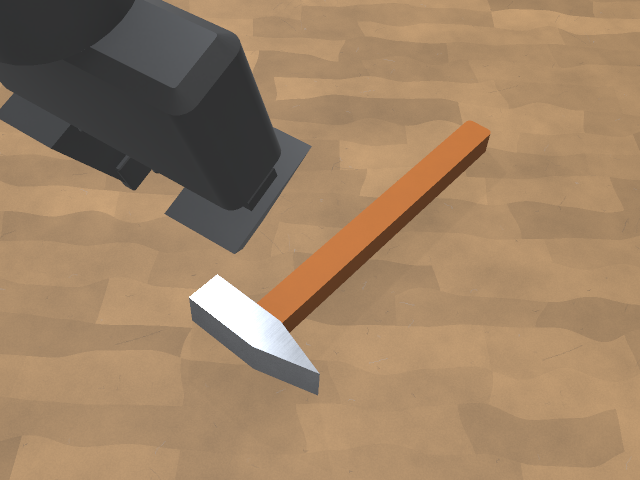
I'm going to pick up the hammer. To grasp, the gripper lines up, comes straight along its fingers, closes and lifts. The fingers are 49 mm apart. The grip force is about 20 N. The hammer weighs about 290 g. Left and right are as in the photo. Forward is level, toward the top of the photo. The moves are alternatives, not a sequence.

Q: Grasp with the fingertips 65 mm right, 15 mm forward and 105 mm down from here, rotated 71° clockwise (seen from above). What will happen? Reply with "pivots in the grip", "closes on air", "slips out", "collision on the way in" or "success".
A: closes on air

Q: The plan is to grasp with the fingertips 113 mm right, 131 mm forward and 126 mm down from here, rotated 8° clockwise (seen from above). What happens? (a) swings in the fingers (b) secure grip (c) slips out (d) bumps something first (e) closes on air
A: a

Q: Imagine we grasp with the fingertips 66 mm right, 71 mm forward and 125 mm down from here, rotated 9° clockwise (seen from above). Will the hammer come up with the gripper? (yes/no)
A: yes
